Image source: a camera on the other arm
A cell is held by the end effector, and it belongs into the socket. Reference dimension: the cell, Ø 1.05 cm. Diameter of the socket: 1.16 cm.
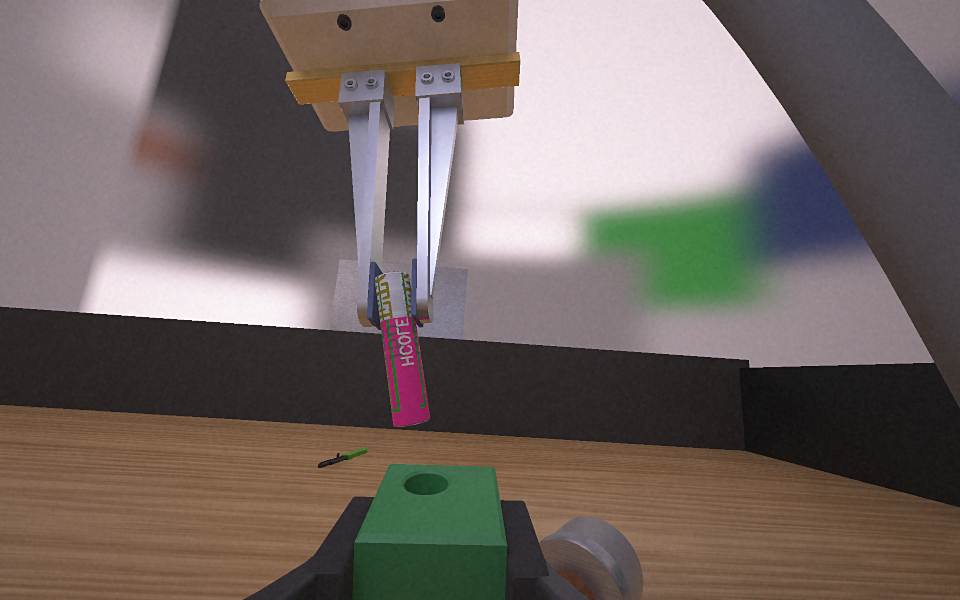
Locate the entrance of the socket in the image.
[426, 481]
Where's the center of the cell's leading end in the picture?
[412, 423]
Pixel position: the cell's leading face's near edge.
[410, 425]
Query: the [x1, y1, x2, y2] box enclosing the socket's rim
[404, 470, 448, 493]
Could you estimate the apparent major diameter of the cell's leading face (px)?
36
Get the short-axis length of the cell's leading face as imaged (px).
4
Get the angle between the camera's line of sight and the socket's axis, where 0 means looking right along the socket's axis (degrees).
62
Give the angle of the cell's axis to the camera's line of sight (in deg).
84
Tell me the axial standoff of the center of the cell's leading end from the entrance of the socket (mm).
12.3
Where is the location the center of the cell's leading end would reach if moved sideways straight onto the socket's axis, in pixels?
[428, 435]
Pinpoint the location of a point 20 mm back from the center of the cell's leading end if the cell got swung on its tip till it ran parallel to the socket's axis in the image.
[414, 353]
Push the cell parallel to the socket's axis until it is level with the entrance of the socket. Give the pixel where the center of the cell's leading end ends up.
[410, 465]
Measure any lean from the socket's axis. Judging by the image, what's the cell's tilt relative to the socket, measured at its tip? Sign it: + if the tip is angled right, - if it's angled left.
10°
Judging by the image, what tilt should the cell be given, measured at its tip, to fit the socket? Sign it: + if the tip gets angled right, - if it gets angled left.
-10°
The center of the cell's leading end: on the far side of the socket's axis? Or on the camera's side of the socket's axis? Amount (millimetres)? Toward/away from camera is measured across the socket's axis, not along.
9.1 mm to the far side
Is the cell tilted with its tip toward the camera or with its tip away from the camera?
It's tilted 14° with its tip toward the camera.
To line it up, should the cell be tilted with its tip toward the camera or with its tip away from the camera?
Tilt it 14° with its tip away from the camera.
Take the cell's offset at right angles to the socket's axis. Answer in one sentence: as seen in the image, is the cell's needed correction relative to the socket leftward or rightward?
Its needed correction is rightward.
